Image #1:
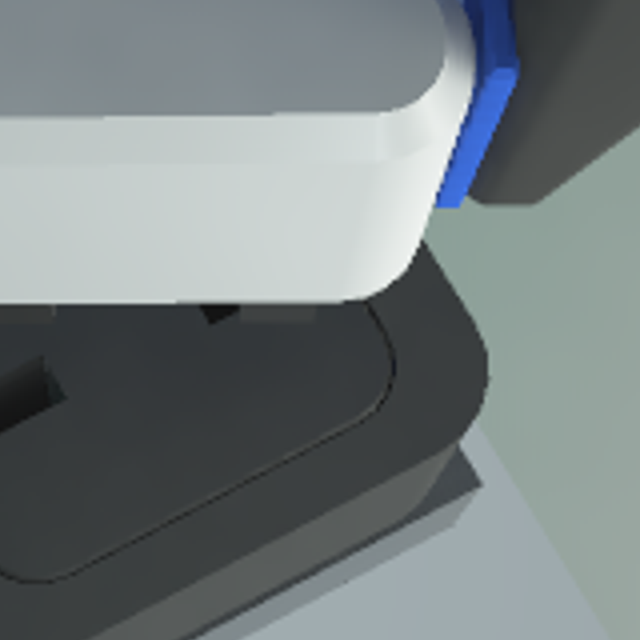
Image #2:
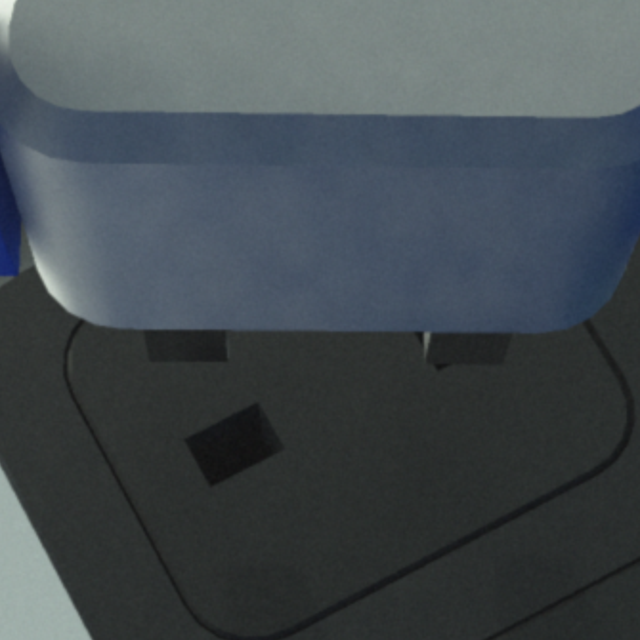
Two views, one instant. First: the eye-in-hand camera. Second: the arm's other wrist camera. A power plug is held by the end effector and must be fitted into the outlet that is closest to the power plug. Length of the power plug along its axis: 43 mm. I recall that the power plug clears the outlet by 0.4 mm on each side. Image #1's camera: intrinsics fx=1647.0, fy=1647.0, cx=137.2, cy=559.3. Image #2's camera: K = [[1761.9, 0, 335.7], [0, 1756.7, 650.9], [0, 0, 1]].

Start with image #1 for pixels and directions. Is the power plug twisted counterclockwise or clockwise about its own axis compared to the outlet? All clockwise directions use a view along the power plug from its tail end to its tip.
Clockwise
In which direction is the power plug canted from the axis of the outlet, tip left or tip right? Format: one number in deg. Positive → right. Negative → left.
+1
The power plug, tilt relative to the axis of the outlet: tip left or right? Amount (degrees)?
1 degree right
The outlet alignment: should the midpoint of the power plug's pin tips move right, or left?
Left
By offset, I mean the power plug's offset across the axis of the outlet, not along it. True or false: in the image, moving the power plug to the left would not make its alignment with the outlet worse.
True
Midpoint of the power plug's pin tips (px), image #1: (146, 303)
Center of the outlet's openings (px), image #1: (126, 339)
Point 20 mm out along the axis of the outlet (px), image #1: (124, 250)
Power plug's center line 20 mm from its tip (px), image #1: (141, 205)
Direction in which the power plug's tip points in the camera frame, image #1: [0.02, 0.21, 0.98]
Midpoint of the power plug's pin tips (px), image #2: (326, 342)
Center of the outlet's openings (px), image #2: (348, 386)
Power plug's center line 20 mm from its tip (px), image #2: (331, 226)
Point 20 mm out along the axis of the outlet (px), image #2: (350, 288)
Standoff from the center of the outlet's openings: 9.3 mm
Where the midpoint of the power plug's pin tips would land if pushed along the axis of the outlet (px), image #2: (326, 384)
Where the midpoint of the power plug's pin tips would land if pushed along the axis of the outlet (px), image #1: (146, 341)
